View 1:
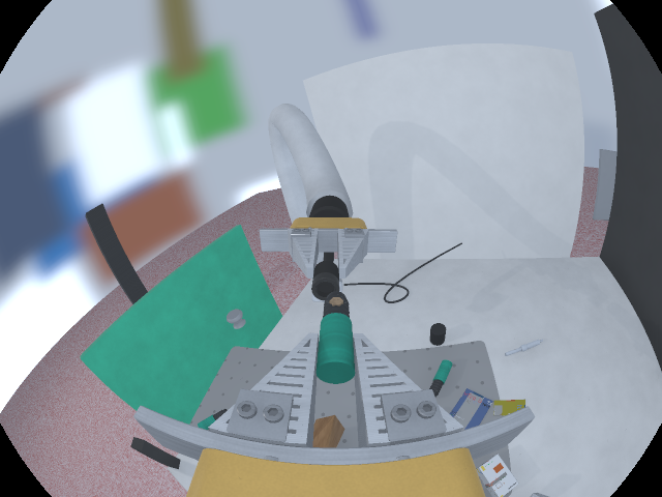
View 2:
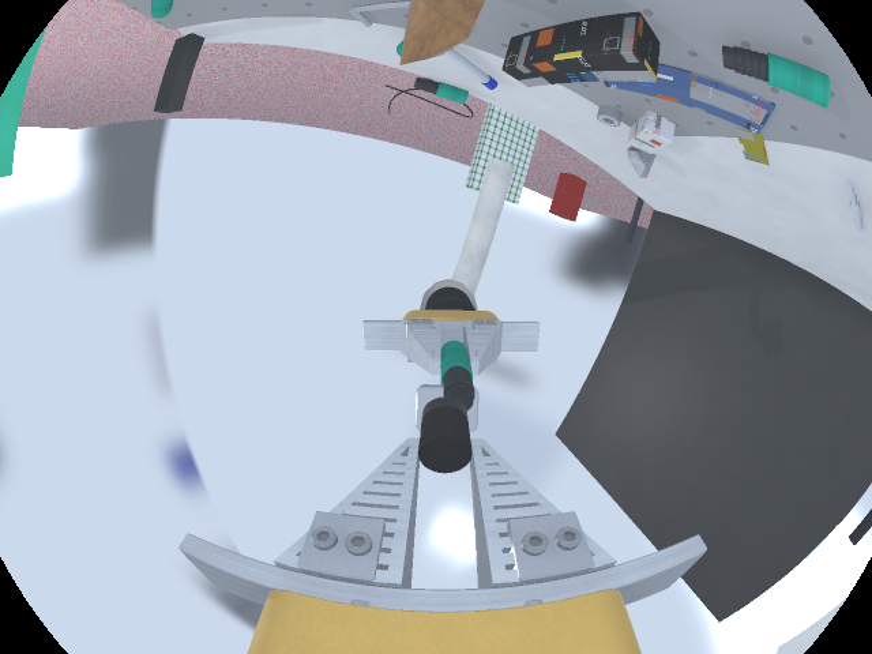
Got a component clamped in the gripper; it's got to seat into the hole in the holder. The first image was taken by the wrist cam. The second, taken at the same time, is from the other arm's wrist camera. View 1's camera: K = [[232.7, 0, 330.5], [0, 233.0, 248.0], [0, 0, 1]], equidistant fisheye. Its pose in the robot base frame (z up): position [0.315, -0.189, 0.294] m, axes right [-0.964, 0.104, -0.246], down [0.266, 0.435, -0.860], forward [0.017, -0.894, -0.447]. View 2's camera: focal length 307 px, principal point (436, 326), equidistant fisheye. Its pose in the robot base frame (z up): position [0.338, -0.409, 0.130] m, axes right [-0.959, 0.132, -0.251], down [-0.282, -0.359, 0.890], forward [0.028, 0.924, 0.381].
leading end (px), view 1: (336, 298)
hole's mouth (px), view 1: (325, 290)
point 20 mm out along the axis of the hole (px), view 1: (324, 309)
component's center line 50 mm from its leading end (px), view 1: (335, 365)
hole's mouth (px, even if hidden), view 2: (444, 415)
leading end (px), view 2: (460, 402)
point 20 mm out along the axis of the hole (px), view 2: (444, 389)
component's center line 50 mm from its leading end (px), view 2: (454, 356)
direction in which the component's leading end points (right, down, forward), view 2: [0.00, 0.32, -0.95]
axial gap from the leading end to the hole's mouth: 1.15 cm
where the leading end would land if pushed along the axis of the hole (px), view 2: (461, 417)
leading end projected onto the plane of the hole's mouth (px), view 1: (336, 288)
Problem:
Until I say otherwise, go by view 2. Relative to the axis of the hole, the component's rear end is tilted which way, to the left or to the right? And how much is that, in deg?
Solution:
left, 1°
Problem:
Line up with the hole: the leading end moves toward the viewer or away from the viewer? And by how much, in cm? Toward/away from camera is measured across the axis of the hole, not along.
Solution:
toward, 0.19 cm
